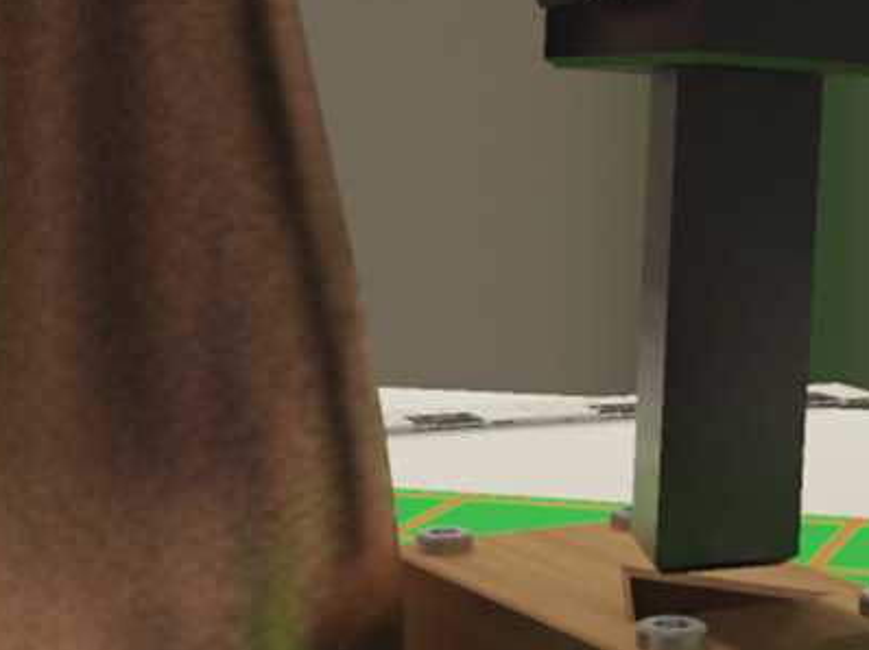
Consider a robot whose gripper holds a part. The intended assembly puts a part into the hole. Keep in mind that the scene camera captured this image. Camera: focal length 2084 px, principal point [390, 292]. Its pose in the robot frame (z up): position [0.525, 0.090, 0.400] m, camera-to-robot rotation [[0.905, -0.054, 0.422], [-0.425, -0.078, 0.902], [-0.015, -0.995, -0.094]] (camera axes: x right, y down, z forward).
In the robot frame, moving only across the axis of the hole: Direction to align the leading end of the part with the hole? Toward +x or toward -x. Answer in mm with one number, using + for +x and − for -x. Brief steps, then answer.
Move to the right ≈ 0.1 mm, along [0.83, -0.55, 0.00]
Move further from the camera ≈ -0.1 mm, along [0.55, 0.83, 0.00]
x: 0.1 × 0.83 + -0.1 × 0.55 = 0.0 mm
Final answer: 0.0

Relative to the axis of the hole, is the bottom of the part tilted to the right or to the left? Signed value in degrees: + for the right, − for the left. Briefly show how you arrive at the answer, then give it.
Bottom at [694, 562]
50 mm back along its center line: [716, 85]
If it were straight, that would be at [693, 84]
The difference has a component of 23.4 px to the right
At about 9.81 px/mm, that's 23.4 / 9.81 = 2.4 mm
Its upper end leans asin(2.4 / 50) = 3° that way, so its bottom points to the left
Final answer: -3

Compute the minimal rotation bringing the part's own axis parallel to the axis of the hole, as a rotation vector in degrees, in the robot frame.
[1, -4, 0]

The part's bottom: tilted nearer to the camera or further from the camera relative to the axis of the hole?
Nearer

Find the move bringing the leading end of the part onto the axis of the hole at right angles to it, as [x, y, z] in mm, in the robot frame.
[0.0, -0.1, 0.0]

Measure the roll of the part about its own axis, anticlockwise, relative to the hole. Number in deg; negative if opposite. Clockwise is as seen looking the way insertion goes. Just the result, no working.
6

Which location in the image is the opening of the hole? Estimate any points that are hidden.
[694, 593]

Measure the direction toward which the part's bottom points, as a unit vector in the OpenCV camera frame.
[-0.04, 1.00, 0.06]

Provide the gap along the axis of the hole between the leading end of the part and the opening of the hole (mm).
3.2

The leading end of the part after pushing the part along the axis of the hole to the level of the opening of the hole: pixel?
[694, 592]

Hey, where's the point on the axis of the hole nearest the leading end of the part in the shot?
[694, 563]
